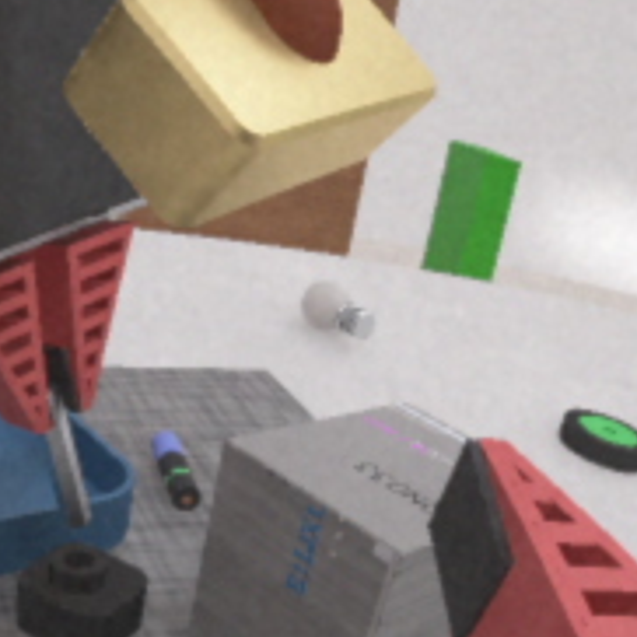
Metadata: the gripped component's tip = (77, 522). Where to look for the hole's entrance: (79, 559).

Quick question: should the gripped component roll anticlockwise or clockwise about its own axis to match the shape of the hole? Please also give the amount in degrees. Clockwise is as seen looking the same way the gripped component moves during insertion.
Unclear from this view: probably between 2 degrees clockwise and 47 degrees anticlockwise. I'd look again from closer, or from another side.
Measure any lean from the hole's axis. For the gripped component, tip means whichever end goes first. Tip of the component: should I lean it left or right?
Left.
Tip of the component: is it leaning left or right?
Right.
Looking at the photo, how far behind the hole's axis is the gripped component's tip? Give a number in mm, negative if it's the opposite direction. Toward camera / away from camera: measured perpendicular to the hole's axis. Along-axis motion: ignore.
14.2
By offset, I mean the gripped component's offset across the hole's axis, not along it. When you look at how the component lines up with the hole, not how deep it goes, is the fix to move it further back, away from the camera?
No
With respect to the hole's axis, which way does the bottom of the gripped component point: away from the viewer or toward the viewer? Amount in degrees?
1 degree away
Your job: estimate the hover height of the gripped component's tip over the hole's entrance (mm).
3.1
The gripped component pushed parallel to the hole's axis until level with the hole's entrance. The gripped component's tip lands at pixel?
(76, 531)
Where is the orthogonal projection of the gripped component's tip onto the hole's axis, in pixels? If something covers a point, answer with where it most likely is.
(80, 549)
